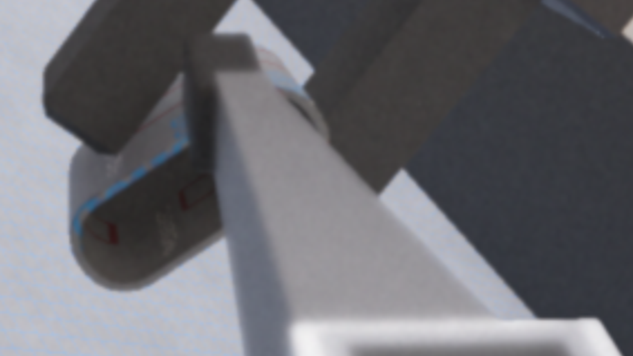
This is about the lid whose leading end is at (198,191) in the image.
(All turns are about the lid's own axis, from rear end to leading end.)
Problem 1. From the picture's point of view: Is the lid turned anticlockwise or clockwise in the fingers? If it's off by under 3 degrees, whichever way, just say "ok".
clockwise

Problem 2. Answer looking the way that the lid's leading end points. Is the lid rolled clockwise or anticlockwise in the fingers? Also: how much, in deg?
anticlockwise, 19 degrees
